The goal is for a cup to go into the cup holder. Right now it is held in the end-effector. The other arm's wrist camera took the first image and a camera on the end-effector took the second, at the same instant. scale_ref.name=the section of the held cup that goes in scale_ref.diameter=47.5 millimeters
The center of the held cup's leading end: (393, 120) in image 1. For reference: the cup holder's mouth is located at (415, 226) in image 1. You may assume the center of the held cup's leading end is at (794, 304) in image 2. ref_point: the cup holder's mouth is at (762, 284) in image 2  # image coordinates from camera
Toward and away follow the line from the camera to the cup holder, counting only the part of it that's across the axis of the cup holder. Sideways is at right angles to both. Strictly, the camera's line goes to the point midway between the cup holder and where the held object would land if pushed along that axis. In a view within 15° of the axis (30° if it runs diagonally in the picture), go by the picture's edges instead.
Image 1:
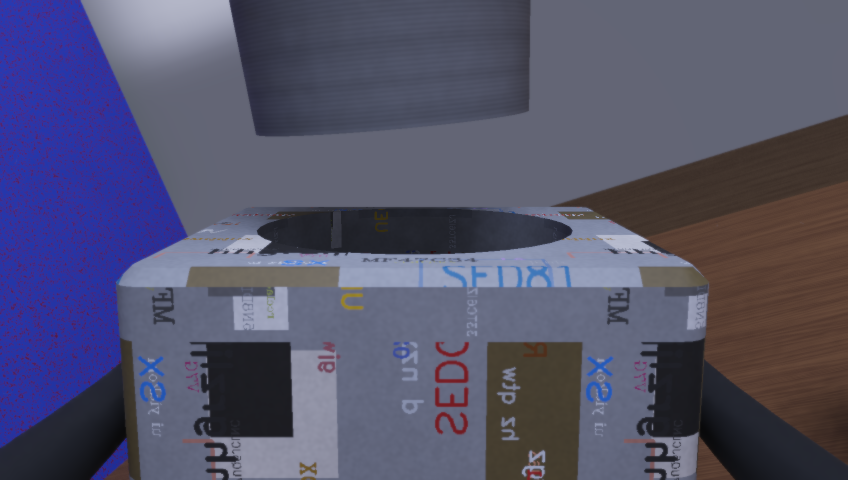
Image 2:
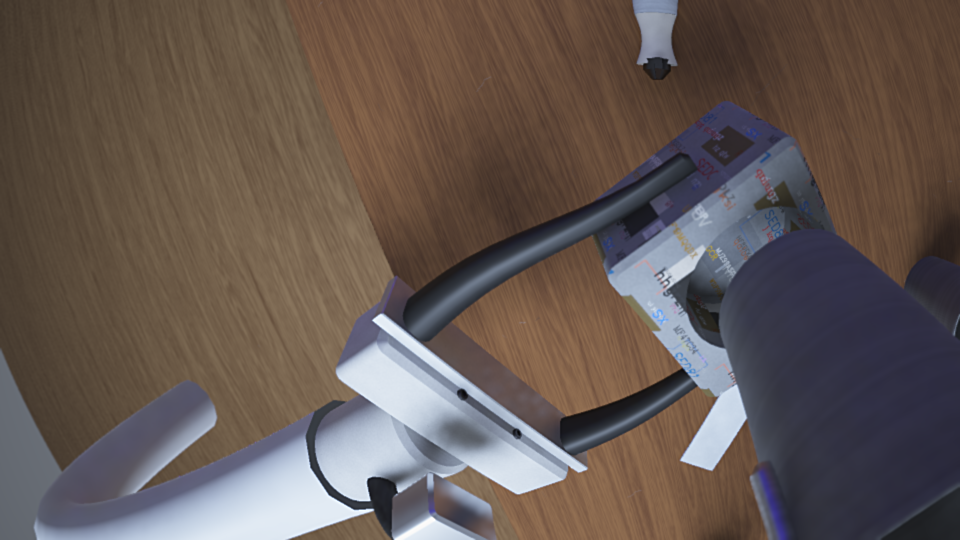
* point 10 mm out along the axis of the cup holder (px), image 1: (415, 169)
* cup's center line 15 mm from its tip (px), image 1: (384, 32)
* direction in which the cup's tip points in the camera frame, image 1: [0.09, 0.97, 0.21]
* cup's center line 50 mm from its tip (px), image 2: (874, 434)
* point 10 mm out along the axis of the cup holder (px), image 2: (776, 302)
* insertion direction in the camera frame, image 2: [0.01, -0.53, 0.85]
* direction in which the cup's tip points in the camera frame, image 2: [0.11, -0.50, 0.86]
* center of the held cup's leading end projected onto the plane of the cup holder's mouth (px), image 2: (766, 270)
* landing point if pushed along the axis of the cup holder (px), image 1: (393, 223)

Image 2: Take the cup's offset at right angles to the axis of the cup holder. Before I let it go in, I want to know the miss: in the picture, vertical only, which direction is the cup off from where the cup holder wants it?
Up

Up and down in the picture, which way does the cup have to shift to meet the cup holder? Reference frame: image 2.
Down

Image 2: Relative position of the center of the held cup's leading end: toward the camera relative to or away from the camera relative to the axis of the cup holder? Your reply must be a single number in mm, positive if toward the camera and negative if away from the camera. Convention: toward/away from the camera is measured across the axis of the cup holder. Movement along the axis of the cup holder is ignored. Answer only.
+3

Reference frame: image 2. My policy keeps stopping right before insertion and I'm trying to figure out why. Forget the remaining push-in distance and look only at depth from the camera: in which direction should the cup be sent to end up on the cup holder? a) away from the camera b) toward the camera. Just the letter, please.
a

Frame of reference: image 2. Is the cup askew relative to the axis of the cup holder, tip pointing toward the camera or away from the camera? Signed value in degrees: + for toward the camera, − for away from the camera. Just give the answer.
-5
